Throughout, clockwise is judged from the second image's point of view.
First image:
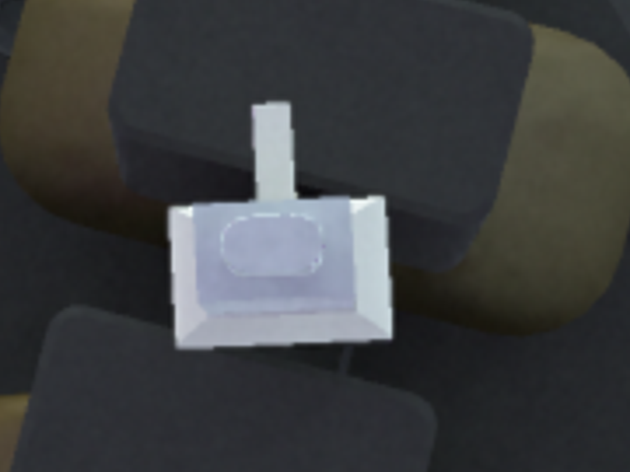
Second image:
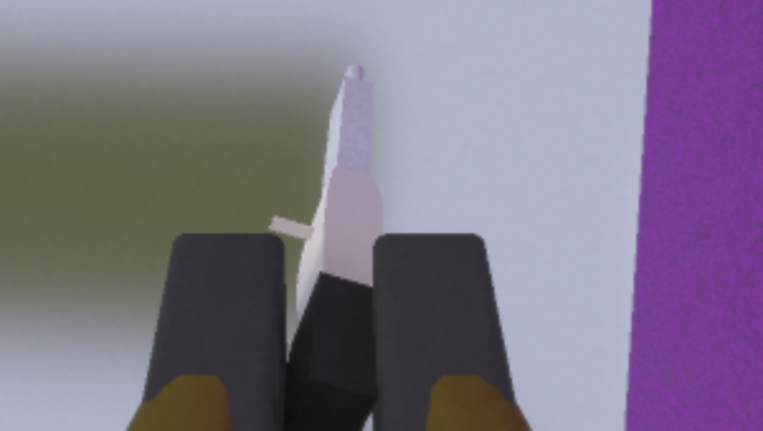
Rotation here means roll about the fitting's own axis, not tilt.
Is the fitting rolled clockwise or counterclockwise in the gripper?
clockwise

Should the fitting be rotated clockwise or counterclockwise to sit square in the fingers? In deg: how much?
counterclockwise, 17.6°
